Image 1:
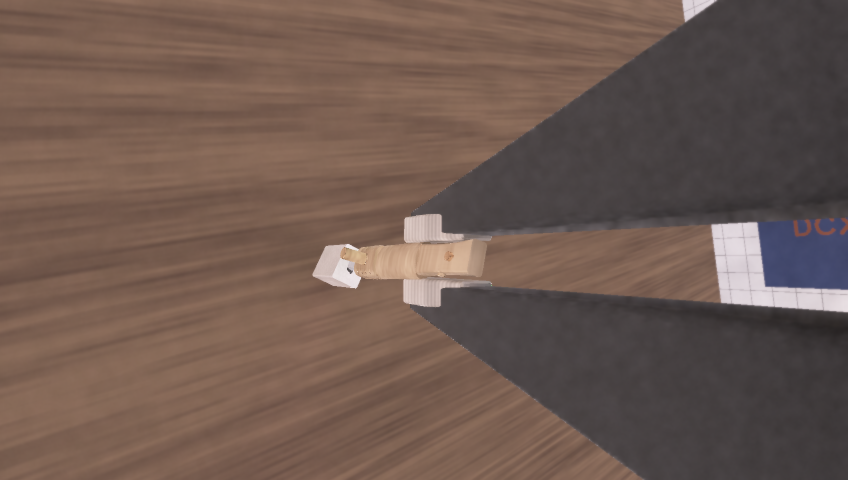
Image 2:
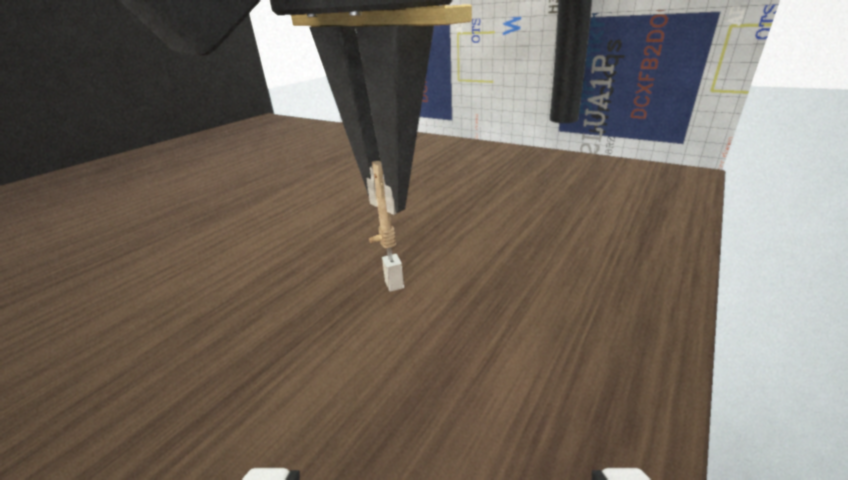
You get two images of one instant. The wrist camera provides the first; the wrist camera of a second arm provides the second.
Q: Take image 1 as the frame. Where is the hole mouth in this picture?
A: (351, 266)
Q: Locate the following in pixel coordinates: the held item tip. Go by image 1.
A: (350, 263)
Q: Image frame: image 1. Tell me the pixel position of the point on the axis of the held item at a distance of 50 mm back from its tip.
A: (439, 259)
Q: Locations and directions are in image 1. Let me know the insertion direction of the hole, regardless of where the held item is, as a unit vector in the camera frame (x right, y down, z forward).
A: [-0.56, 0.04, 0.83]
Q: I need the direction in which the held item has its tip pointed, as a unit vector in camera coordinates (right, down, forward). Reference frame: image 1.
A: [-0.56, 0.07, 0.82]
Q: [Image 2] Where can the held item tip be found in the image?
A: (390, 259)
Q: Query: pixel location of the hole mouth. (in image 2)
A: (391, 260)
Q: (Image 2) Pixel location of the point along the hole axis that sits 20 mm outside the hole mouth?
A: (388, 233)
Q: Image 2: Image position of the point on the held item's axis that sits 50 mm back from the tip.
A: (380, 186)
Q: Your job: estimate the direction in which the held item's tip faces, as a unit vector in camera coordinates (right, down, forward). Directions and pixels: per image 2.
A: [0.07, 0.87, 0.49]
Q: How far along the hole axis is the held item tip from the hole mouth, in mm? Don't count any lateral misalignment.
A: 0.2 mm
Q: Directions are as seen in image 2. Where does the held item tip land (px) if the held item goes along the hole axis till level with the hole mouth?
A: (390, 260)
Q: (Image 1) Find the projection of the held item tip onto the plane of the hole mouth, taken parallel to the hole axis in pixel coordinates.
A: (350, 263)
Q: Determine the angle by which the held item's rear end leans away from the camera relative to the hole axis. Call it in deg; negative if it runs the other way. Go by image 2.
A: 1
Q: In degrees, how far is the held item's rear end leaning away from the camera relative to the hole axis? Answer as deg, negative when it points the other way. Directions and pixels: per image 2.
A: 1
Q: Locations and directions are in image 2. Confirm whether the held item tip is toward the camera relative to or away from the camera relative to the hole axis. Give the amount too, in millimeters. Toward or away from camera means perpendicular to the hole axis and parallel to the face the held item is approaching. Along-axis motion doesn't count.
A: Away, 0.4 mm
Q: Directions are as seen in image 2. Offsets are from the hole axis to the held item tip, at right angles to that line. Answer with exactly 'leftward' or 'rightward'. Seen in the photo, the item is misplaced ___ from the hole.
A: leftward
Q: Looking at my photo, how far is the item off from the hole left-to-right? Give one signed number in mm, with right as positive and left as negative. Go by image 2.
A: -0.8 mm
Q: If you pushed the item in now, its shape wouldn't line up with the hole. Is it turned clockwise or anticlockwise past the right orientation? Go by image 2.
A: It's turned anticlockwise past it.
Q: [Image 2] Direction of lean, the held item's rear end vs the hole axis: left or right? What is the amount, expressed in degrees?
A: 0 degrees
